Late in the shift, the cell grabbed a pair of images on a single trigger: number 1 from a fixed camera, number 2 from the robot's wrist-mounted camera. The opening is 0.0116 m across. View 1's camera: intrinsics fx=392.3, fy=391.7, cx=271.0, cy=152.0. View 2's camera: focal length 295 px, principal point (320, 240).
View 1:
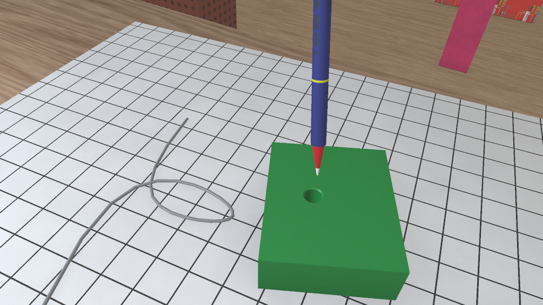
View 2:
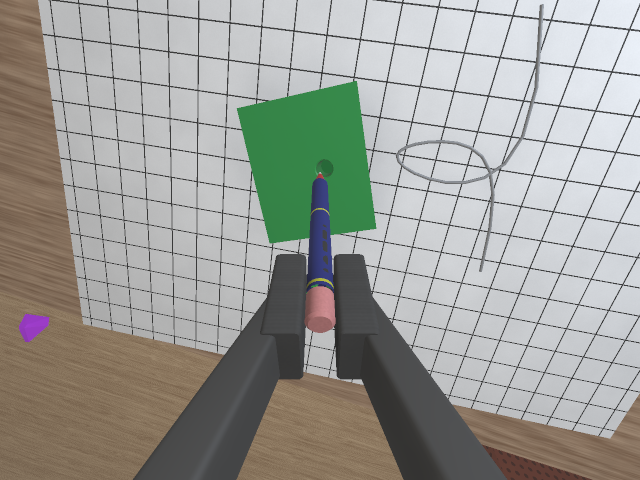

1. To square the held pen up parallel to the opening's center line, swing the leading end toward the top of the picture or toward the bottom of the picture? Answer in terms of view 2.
down
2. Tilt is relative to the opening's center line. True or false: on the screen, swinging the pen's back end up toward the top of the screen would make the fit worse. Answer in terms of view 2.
False
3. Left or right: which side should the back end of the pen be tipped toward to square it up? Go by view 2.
Left
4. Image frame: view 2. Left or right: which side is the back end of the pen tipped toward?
Right
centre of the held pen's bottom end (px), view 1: (317, 175)
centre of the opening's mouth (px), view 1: (313, 195)
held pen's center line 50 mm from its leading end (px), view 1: (319, 97)
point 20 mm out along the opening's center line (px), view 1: (316, 173)
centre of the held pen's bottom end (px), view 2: (320, 172)
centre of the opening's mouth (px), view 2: (324, 168)
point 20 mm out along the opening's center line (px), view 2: (320, 171)
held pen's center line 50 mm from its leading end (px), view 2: (320, 207)
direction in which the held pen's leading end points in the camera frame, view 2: [0.00, -0.55, 0.84]
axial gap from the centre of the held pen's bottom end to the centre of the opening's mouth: 18.2 mm
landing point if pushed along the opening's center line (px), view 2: (323, 170)
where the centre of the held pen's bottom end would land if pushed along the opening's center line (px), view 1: (314, 194)
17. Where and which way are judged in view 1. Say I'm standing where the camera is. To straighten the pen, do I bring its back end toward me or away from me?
Toward
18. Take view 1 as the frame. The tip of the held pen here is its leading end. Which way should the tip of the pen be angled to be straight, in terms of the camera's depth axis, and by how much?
Away from the camera, 15°
